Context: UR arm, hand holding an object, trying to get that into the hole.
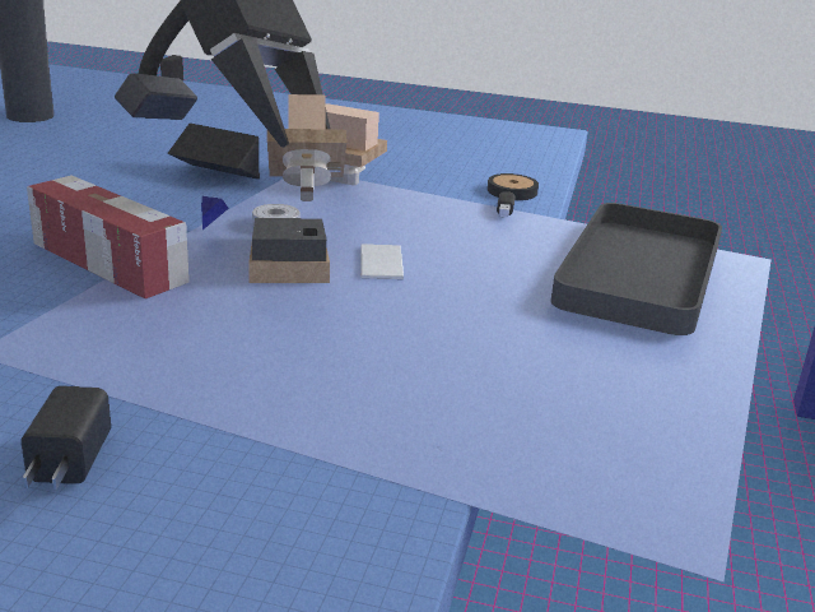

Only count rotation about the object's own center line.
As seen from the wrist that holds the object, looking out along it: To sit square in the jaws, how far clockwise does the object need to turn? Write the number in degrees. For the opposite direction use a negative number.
30
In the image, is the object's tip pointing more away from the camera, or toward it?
toward
